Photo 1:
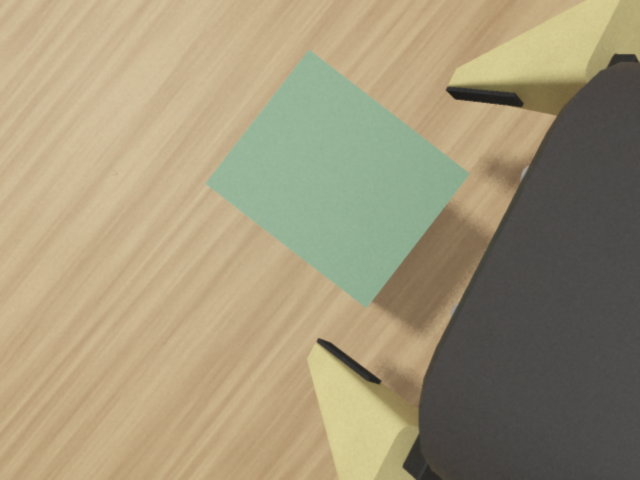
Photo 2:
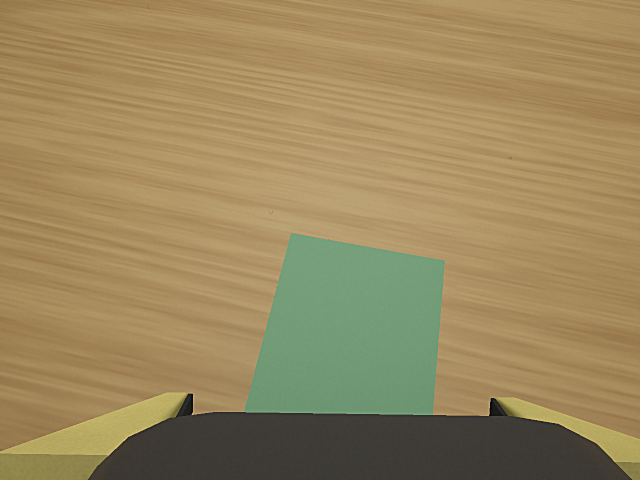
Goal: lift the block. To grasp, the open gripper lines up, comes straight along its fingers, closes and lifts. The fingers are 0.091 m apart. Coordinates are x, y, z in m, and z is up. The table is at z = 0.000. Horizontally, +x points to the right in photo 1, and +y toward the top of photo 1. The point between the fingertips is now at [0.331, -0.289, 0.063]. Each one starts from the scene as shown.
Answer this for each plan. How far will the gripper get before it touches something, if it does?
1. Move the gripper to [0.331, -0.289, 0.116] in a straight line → All the way
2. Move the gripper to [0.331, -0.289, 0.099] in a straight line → All the way
